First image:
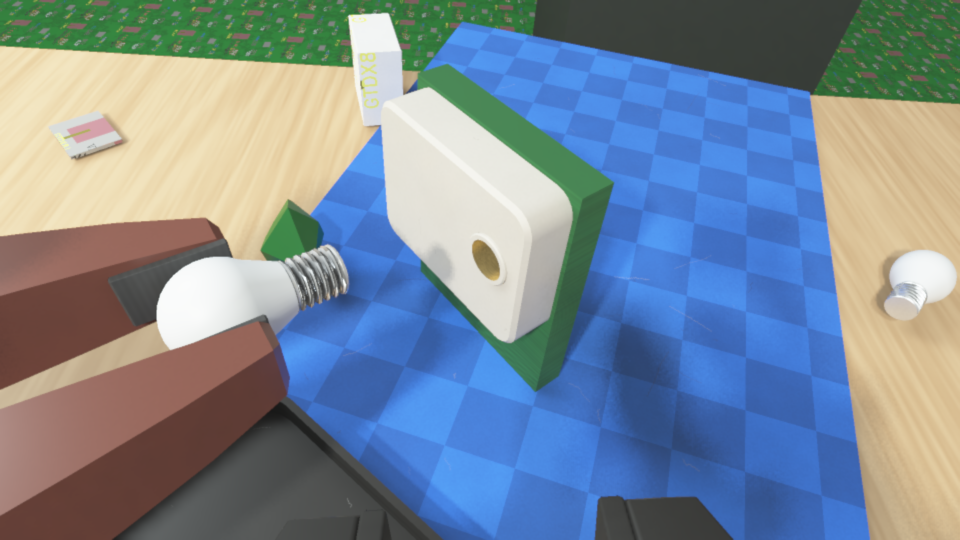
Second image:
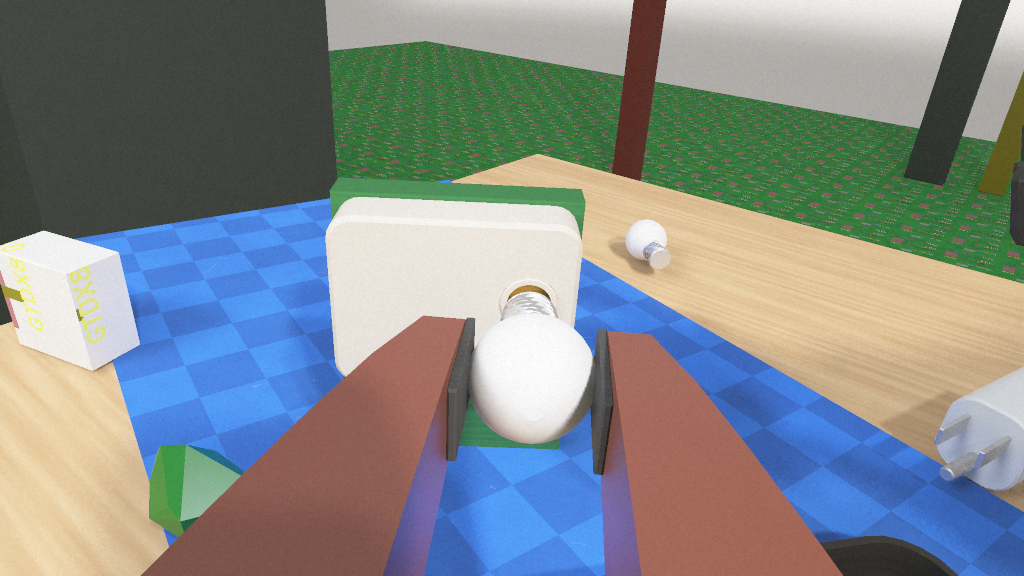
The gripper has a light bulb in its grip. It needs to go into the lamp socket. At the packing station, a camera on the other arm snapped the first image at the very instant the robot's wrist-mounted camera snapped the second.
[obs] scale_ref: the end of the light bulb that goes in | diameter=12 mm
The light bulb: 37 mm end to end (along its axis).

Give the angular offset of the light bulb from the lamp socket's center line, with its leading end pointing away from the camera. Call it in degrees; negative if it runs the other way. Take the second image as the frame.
5.2

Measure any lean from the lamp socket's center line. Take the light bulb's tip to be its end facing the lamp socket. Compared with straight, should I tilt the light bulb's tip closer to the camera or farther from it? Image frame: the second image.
Closer to the camera.

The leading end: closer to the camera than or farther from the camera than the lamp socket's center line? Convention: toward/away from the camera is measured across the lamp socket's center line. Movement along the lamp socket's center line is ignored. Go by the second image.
Closer

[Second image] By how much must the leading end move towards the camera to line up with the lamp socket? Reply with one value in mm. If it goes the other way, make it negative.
-20.4

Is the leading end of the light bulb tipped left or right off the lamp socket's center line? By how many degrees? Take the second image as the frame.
0.5 deg right

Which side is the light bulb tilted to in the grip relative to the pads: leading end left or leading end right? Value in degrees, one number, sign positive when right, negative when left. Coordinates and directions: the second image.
-3.8
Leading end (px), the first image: (337,268)
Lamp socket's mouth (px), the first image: (485,260)
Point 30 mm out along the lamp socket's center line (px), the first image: (394,308)
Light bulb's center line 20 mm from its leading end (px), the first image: (249,302)
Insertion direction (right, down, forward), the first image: [0.78, -0.42, 0.46]
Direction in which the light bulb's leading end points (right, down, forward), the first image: [0.79, -0.35, 0.51]
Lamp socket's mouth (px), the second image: (528,305)
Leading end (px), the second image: (529,316)
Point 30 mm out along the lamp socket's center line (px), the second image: (533,365)
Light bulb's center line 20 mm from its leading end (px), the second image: (531,361)
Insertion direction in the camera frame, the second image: [-0.01, -0.46, 0.89]
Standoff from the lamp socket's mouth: 42.2 mm
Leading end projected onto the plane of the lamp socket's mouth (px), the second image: (524,237)
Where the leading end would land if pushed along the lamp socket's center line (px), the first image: (484,199)

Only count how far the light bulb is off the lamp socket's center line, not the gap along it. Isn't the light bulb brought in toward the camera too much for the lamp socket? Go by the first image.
Yes

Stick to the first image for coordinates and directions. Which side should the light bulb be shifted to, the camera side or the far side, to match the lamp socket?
The far side, 14.2 mm.
